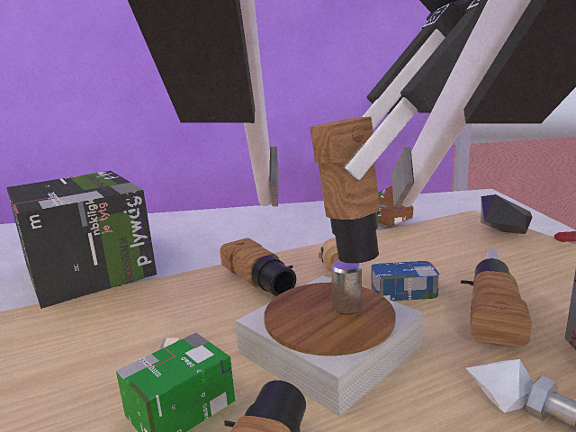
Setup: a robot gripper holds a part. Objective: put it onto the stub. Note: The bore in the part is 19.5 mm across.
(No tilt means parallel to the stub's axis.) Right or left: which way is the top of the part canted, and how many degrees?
Left, 7 degrees
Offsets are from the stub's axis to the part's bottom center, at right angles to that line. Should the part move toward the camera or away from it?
away
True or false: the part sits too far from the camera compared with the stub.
False
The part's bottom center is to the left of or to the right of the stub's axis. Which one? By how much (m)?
0.008 m right
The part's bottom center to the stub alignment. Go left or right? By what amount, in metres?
0.008 m left
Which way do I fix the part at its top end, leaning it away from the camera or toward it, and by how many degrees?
Toward the camera, 3°
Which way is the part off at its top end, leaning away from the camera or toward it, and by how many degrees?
Away from the camera, 3°
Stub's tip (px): (346, 264)
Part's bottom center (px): (358, 255)
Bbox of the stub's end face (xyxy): [333, 259, 359, 270]
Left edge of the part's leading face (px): (338, 258)
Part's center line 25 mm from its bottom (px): (353, 217)
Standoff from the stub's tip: 0.008 m
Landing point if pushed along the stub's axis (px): (358, 267)
